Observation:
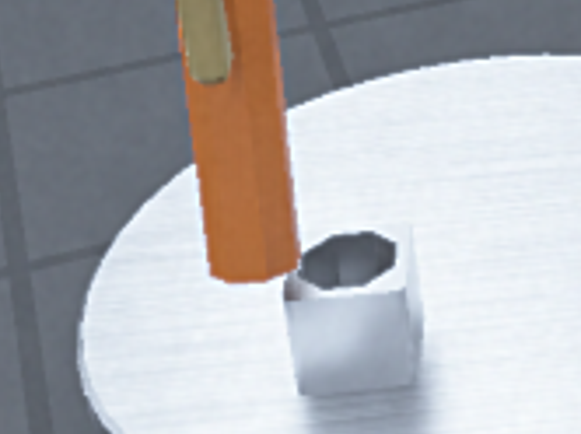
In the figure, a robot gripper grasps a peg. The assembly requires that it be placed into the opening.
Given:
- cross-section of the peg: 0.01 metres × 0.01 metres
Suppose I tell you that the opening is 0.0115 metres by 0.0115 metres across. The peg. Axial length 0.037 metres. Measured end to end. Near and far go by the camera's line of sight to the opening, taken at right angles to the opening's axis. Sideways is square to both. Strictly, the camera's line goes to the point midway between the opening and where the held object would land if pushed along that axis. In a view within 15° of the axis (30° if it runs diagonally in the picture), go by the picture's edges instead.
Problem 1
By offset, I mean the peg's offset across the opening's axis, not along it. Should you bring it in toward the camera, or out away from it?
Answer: Out away from it
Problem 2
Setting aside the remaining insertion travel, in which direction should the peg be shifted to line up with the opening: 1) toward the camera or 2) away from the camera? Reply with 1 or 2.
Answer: 2
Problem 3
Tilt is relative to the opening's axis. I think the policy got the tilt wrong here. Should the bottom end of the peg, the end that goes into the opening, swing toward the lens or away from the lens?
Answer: away
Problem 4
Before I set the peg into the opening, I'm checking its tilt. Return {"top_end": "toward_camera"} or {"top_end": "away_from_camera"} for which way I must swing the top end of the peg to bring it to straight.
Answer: {"top_end": "toward_camera"}
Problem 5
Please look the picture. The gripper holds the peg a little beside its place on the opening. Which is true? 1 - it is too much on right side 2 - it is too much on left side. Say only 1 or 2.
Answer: 2
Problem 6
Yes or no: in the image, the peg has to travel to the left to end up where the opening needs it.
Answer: No
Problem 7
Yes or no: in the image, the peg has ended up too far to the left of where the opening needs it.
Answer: Yes
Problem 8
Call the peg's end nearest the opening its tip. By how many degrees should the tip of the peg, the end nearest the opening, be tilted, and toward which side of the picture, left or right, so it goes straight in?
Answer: 3° to the right
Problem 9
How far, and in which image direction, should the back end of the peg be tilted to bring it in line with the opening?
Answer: 3° to the left
